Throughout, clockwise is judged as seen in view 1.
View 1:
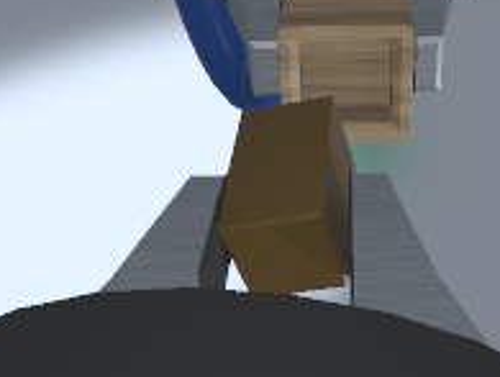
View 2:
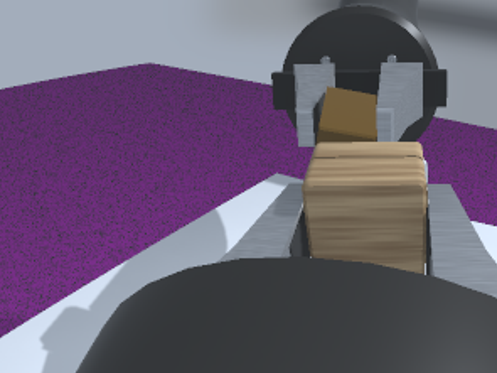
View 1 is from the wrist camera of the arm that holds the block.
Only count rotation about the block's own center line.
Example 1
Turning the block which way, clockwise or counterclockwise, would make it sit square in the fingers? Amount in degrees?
clockwise, 13°
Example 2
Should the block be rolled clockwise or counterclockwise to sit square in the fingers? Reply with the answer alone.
clockwise
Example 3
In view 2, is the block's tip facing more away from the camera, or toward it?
toward
